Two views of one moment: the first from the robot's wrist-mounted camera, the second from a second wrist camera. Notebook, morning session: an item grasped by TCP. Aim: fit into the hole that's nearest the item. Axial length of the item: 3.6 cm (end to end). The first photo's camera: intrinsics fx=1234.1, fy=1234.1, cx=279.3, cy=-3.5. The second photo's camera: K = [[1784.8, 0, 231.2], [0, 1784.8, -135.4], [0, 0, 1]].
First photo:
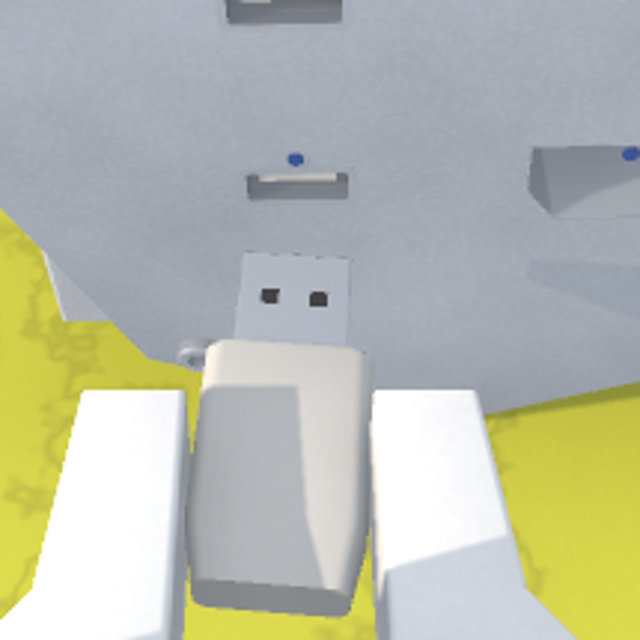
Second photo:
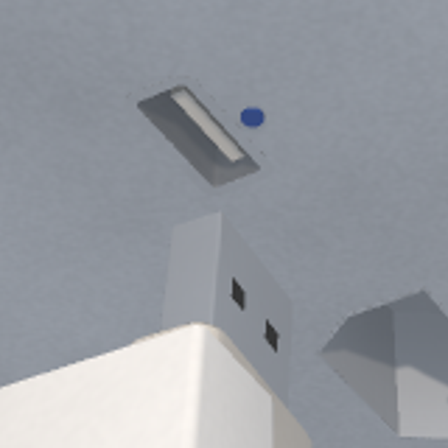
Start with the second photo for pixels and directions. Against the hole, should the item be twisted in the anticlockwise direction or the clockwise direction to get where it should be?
anticlockwise
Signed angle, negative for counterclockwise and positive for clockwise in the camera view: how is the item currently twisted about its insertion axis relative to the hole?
3.4°
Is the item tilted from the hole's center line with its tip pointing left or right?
Right
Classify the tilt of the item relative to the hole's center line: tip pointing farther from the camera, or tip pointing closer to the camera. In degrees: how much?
Farther, 1.8°
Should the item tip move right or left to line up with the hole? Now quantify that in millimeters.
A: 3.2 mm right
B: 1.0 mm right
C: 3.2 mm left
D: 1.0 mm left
C
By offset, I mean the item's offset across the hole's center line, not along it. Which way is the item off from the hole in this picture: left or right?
right
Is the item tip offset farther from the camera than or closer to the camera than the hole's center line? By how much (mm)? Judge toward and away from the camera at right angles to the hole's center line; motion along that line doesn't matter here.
Closer, 1.6 mm
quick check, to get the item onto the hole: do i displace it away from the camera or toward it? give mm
away from the camera, 1.6 mm
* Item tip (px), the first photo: (297, 265)
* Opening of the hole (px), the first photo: (297, 186)
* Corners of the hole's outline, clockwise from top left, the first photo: (245, 174), (348, 172), (349, 198), (248, 200)
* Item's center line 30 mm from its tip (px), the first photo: (275, 531)
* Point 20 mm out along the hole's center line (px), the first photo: (294, 327)
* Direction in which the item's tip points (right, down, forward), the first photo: [0.08, -0.67, 0.73]
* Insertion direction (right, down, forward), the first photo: [0.03, -0.66, 0.75]
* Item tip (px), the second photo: (233, 263)
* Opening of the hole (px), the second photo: (199, 137)
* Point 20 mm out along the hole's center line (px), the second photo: (188, 335)
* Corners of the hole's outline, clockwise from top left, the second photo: (134, 103), (183, 82), (262, 169), (213, 188)
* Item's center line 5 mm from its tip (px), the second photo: (229, 315)
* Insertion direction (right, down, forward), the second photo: [0.03, -0.64, 0.77]
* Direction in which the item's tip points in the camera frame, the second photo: [0.07, -0.61, 0.79]
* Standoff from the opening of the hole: 14.4 mm
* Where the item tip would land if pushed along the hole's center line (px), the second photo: (237, 125)
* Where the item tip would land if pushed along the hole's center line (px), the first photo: (300, 167)
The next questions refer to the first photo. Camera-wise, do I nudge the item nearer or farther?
farther
